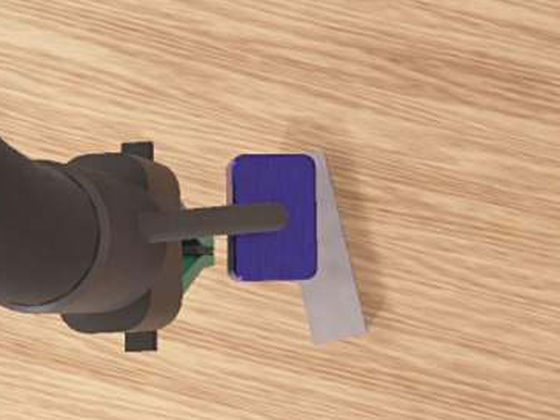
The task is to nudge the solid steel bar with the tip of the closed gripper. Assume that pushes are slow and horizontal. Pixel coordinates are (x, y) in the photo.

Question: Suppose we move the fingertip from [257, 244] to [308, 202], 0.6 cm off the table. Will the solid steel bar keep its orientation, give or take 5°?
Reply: No.
